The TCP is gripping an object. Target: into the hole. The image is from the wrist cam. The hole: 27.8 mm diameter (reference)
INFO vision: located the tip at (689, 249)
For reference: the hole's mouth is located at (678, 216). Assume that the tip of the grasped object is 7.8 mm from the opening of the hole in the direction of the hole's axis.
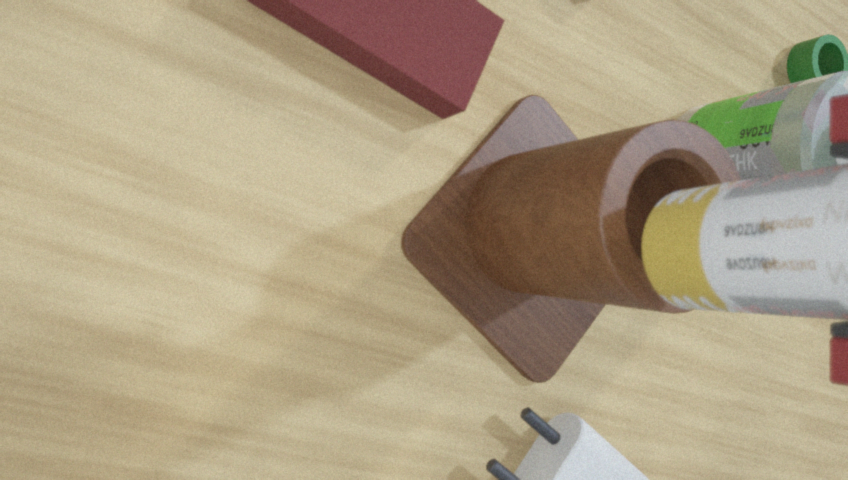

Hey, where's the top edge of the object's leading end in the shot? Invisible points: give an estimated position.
(686, 190)
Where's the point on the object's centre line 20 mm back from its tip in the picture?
(767, 245)
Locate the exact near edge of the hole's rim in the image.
(632, 216)
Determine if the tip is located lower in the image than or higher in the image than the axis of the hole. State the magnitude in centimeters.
0.7 cm lower
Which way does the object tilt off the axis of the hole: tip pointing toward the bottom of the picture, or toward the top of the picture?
down
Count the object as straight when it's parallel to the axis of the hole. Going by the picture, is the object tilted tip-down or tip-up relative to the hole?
tip-down
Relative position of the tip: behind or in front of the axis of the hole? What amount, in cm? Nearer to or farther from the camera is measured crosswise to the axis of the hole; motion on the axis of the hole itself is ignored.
0.5 cm in front
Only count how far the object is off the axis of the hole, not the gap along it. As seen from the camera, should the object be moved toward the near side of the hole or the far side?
far
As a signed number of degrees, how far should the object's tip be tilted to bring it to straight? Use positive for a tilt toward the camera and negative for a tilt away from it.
+3°
